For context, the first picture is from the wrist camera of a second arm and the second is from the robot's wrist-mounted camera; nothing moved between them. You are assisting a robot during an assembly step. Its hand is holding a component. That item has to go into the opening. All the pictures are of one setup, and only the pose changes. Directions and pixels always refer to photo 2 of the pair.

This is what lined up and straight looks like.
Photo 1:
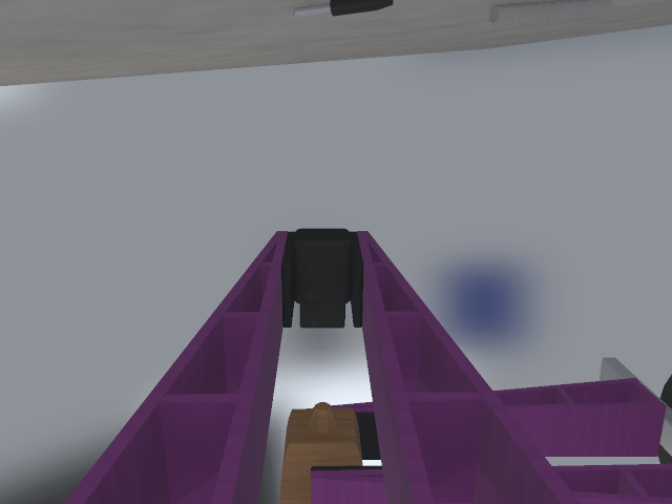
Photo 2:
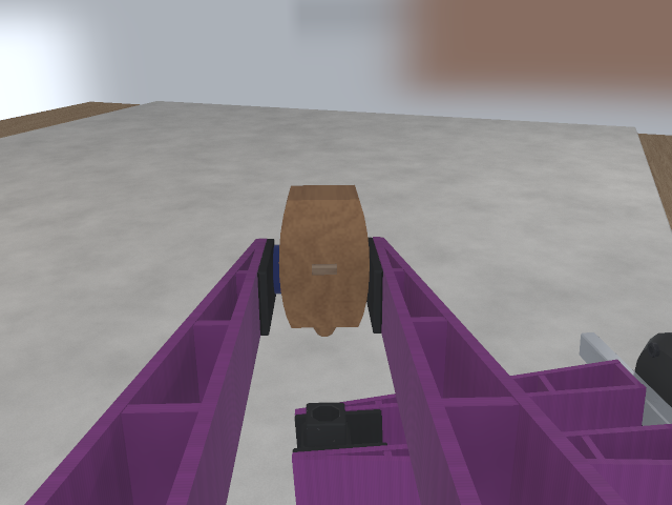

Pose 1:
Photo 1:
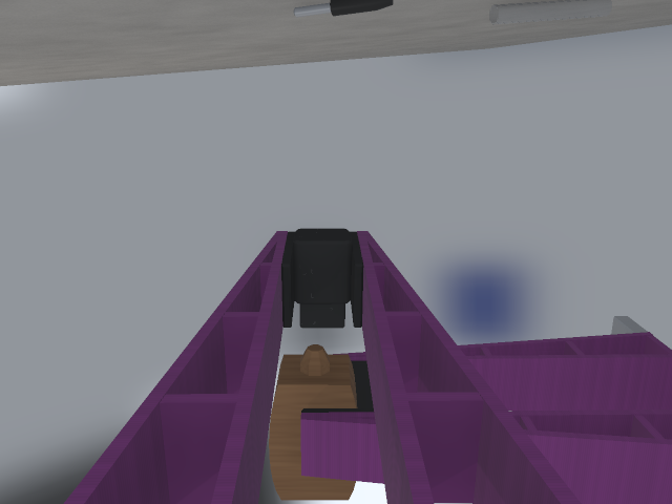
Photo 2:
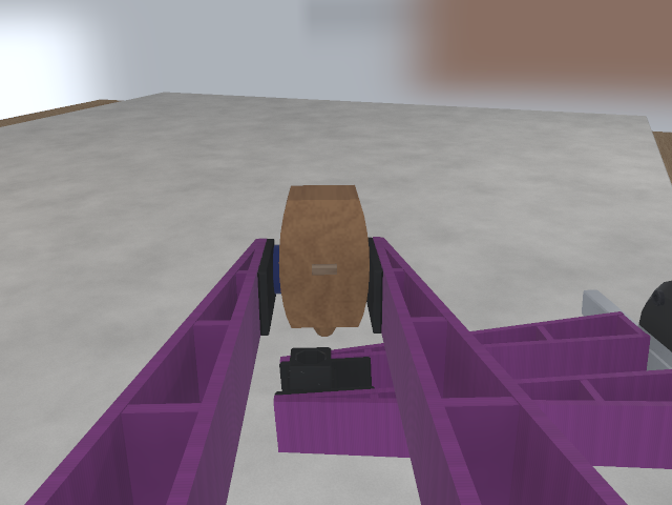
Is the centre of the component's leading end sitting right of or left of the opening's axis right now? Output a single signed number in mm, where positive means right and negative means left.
4.1
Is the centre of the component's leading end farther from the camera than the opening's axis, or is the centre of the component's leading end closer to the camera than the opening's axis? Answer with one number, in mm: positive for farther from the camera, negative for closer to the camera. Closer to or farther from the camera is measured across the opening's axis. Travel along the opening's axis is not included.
1.9
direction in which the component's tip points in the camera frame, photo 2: [0.00, 0.95, 0.31]
